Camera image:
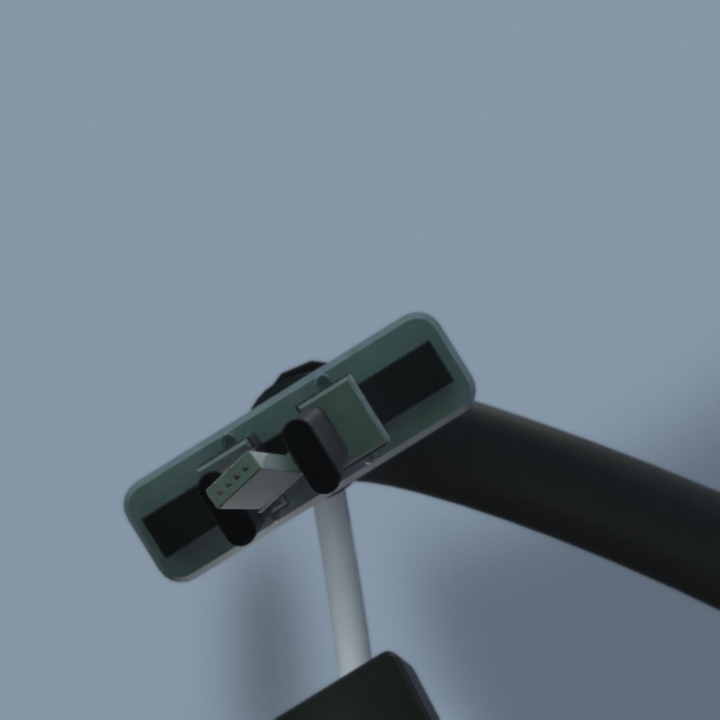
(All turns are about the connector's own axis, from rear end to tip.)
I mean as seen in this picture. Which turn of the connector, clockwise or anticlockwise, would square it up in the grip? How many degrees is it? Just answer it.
clockwise, 8 deg
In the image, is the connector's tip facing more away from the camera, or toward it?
toward
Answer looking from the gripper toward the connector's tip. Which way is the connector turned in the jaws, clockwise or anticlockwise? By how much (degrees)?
clockwise, 8 deg
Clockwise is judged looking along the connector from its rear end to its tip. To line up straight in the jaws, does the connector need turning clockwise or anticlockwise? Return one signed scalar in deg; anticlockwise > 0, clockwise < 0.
8
